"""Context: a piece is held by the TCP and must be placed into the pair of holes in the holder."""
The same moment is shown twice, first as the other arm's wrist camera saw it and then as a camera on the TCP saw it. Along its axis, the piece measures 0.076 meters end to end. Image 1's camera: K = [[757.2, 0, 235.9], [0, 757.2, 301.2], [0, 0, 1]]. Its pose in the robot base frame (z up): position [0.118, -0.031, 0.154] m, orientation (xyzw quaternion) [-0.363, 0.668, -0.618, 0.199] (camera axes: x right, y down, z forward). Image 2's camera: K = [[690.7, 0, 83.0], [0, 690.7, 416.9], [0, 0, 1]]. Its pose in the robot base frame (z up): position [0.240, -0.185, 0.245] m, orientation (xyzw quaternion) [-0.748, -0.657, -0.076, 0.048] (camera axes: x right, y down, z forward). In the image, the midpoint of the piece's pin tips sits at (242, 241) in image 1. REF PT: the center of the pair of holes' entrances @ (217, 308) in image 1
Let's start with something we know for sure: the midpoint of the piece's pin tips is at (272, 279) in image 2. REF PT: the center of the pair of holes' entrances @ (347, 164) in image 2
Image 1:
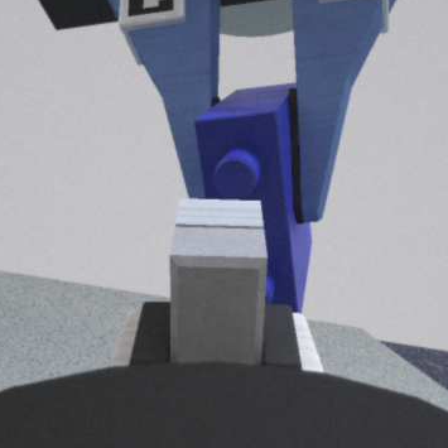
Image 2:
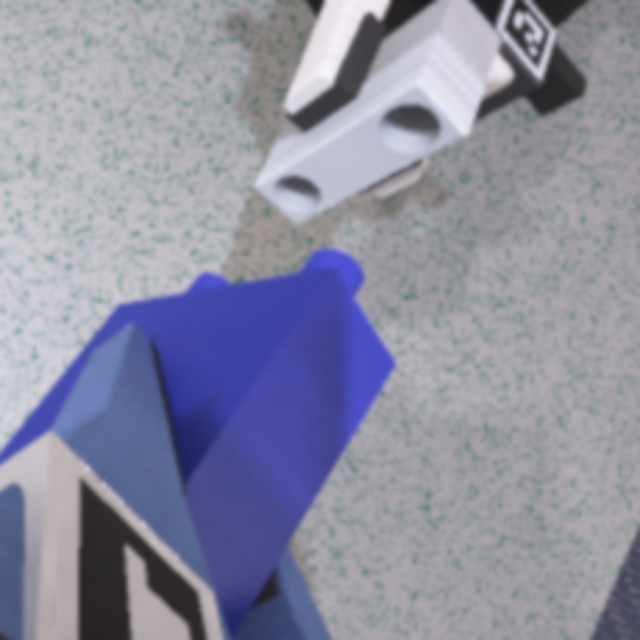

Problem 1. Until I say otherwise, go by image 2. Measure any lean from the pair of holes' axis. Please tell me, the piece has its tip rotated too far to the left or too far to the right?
Too far to the right.
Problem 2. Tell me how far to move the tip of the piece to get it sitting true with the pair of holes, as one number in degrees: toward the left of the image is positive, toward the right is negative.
9.6°
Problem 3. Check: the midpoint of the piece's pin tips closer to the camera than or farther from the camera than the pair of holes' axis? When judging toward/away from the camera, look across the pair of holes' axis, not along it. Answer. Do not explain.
Closer
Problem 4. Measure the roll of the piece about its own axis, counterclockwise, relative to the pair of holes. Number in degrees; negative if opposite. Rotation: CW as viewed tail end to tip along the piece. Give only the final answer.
-9.7
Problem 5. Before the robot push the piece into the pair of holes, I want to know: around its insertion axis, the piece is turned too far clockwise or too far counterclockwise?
Too far clockwise
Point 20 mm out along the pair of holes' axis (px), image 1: (218, 261)
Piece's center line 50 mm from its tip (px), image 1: (266, 187)
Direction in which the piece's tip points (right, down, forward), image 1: [-0.13, 0.36, -0.92]
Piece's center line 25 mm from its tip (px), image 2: (188, 396)
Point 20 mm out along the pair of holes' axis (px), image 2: (310, 250)
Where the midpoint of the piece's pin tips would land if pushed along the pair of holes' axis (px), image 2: (331, 146)
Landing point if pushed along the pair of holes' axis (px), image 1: (245, 308)
